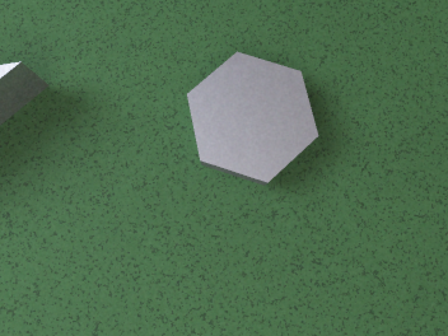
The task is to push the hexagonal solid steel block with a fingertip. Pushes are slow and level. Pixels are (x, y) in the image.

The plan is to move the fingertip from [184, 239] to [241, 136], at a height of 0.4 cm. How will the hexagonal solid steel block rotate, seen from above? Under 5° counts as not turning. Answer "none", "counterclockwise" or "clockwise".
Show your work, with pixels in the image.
In the image, it goes mostly up.
The center of mass is at [250, 118].
The push's line passes through the center of mass.
Pushing up, through the center of mass, slides it with almost no turn.
Answer: none
